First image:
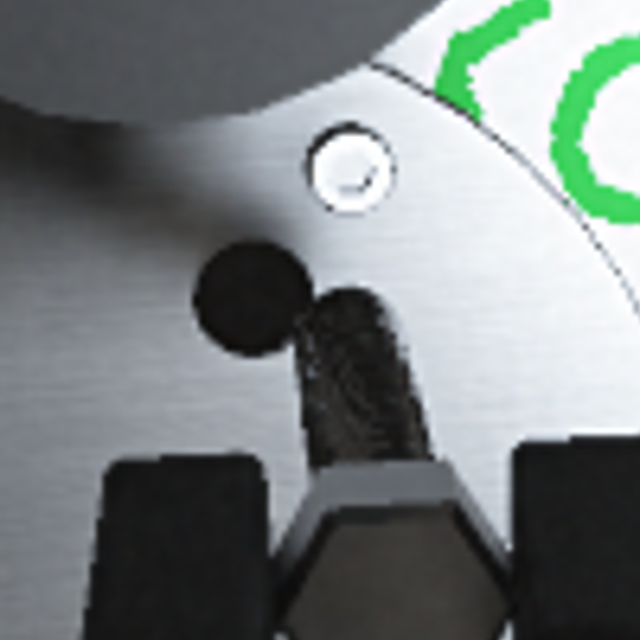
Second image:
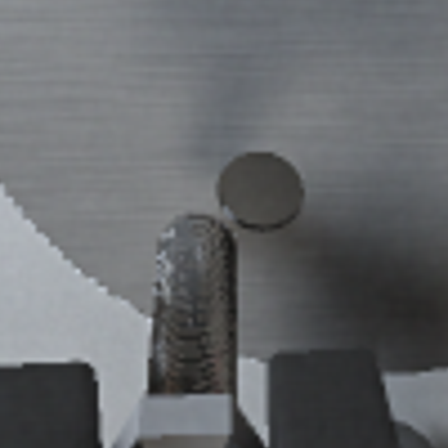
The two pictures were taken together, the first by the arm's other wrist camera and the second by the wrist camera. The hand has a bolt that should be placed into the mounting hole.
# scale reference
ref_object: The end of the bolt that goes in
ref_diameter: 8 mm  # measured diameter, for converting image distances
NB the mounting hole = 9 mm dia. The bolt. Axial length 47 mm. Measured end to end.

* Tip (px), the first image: [348, 337]
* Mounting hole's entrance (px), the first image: [254, 299]
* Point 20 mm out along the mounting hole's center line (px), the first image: [285, 389]
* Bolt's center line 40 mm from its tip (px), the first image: [388, 561]
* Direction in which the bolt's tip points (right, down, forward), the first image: [-0.11, -0.45, 0.88]
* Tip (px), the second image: [197, 247]
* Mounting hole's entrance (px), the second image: [260, 192]
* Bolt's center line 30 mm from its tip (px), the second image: [191, 398]
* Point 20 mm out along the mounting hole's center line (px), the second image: [245, 280]
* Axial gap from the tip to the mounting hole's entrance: 12 mm
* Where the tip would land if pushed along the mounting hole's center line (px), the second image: [209, 196]
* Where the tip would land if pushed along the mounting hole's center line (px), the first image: [326, 286]

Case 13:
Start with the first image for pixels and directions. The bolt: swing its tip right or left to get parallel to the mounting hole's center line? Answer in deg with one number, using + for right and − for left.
-4

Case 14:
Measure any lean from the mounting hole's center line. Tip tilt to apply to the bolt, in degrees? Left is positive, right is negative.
+4°

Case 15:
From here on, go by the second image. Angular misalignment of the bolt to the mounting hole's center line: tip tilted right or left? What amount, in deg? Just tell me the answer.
Left, 4°
